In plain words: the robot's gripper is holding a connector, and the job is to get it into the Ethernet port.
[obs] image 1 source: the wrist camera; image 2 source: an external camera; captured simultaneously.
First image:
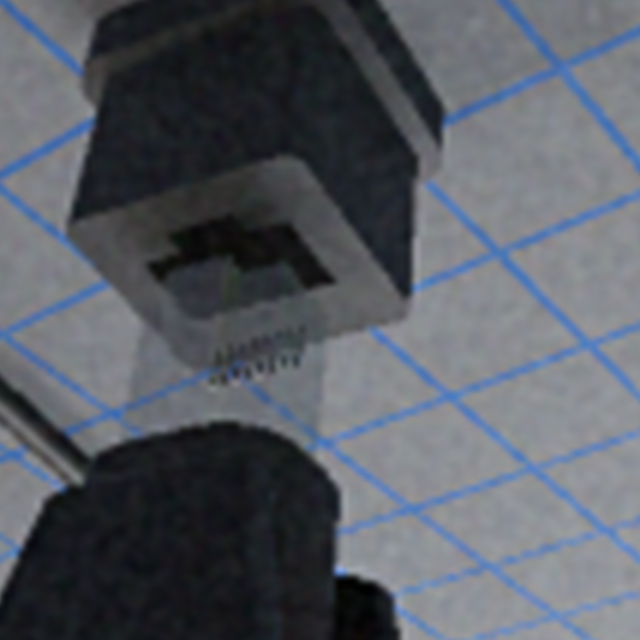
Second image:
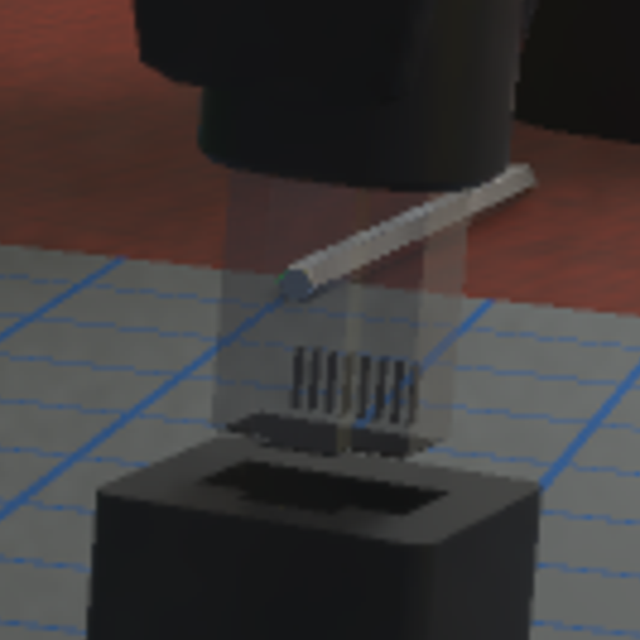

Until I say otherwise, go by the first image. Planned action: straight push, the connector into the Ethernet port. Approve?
Yes. It's lined up and straight, so slide it straight in.
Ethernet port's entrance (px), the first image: [239, 273]
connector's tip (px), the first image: [237, 306]
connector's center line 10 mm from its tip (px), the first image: [221, 420]
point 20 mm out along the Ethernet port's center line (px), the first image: [206, 506]
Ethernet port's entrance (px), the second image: [323, 487]
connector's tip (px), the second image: [330, 435]
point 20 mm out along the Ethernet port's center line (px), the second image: [352, 129]
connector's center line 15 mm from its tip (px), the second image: [352, 167]
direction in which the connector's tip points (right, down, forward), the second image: [-0.09, 0.99, 0.14]
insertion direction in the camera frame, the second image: [-0.09, 0.99, 0.14]
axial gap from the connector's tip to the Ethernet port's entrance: 2.9 mm
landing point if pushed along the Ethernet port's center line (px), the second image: [326, 486]
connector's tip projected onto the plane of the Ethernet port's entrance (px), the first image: [241, 276]
